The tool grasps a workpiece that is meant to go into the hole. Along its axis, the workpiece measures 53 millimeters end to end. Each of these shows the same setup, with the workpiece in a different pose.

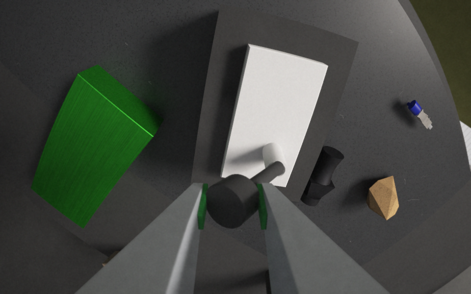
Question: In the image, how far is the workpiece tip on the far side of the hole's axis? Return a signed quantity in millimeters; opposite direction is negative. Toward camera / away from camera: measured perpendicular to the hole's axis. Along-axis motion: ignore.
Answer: -4
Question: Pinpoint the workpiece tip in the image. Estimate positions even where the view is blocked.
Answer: (278, 167)

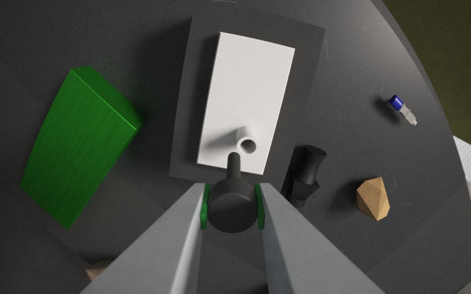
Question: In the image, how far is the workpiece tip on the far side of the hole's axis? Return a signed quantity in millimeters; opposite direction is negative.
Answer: 4
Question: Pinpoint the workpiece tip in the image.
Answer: (234, 157)

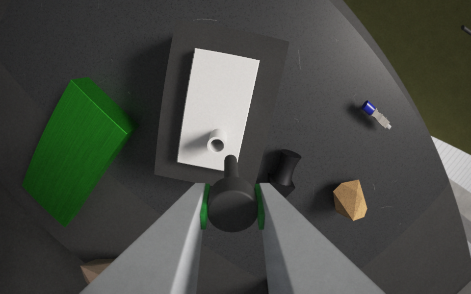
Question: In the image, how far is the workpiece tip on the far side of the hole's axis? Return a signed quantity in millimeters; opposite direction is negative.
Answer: -1
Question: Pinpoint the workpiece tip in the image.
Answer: (230, 160)

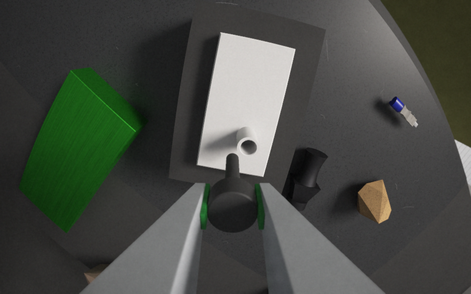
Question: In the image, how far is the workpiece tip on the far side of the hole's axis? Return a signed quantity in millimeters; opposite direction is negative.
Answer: 5
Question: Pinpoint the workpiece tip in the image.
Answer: (232, 159)

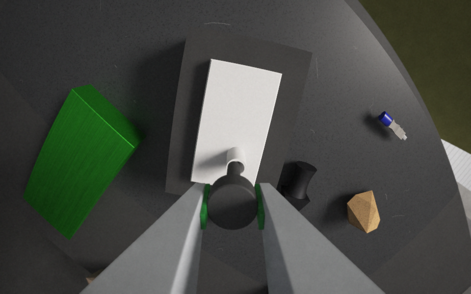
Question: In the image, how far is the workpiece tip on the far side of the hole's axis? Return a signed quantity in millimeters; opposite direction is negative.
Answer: -6
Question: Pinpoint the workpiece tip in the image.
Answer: (233, 167)

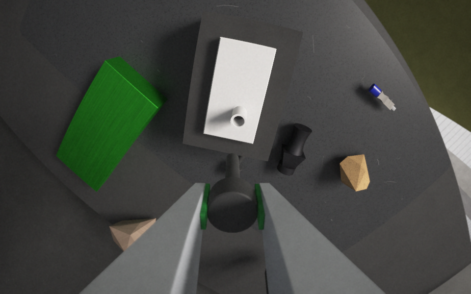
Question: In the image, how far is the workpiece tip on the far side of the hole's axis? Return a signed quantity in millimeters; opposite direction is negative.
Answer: -2
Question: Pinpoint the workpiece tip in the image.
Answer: (232, 159)

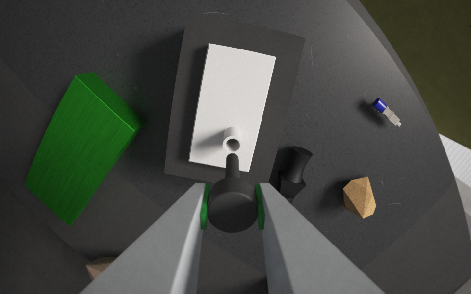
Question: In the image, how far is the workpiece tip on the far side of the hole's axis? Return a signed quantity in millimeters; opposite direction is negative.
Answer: 0
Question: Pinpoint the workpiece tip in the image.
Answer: (232, 159)

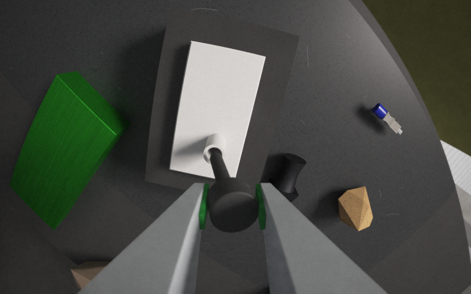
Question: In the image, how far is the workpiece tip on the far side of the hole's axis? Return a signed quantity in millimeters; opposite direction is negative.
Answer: 0
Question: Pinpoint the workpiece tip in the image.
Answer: (216, 158)
